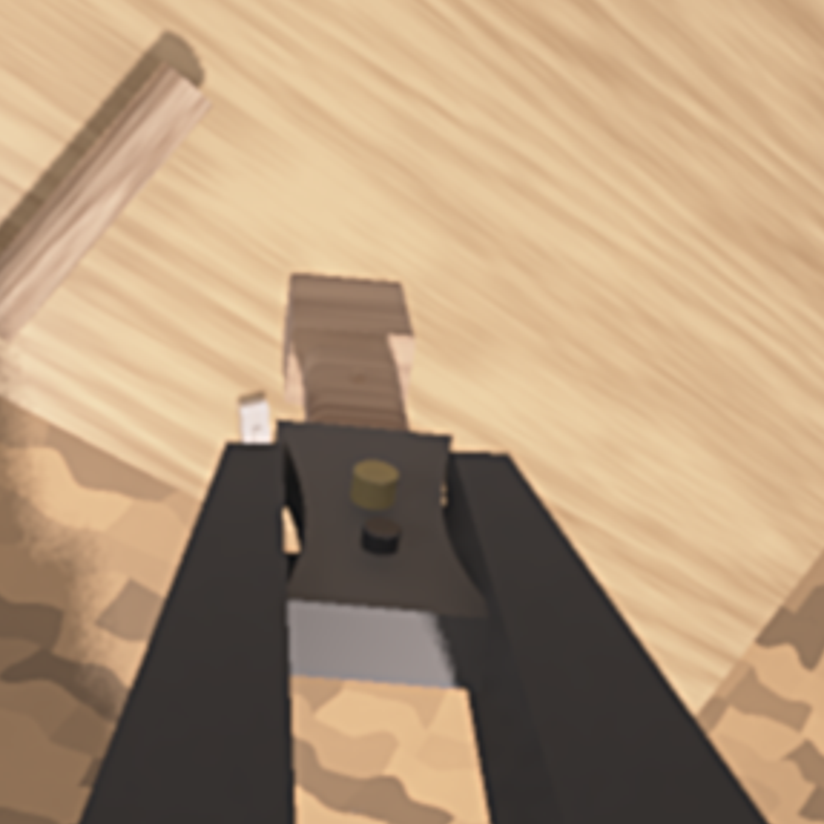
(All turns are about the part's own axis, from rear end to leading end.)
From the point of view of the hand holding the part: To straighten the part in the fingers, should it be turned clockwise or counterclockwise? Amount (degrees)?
counterclockwise, 3.2°
